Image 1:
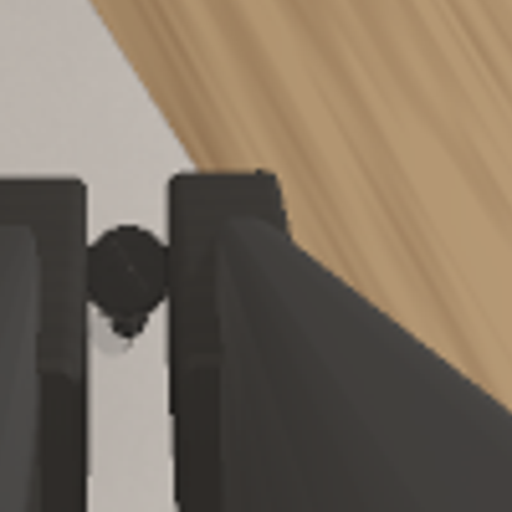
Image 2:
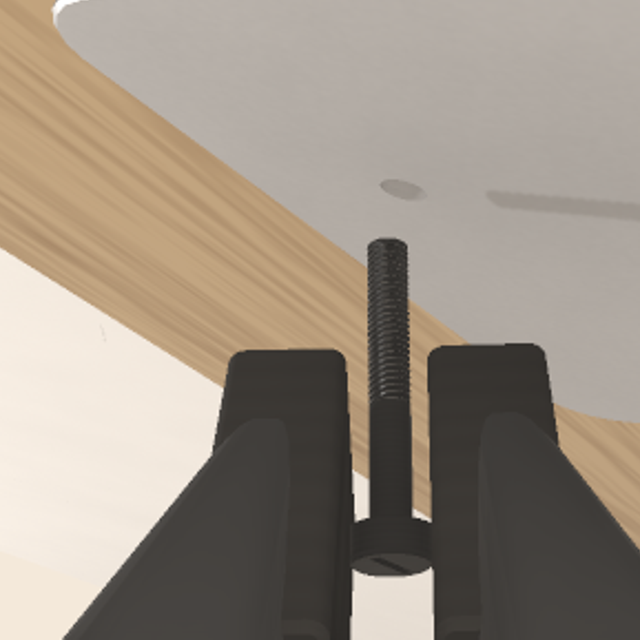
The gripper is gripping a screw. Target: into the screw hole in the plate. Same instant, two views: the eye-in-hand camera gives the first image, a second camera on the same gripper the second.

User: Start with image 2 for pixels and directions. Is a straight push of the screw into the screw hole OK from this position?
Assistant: No. Swing the screw's back end 14° left and 9° farther from the camera, pivoting on its tip. Then guide it straight in.
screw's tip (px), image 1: [128, 318]
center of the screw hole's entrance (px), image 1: [112, 332]
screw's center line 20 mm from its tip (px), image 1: [127, 277]
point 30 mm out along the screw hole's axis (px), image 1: [229, 215]
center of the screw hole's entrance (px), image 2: [403, 190]
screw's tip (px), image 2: [387, 246]
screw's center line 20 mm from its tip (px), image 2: [391, 519]
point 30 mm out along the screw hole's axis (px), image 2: [292, 602]
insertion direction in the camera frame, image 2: [0.25, -0.88, 0.41]
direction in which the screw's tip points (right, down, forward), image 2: [-0.01, -0.84, 0.54]
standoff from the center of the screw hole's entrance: 4.5 mm
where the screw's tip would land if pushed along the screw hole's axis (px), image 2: [402, 189]
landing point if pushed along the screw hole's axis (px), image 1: [113, 333]
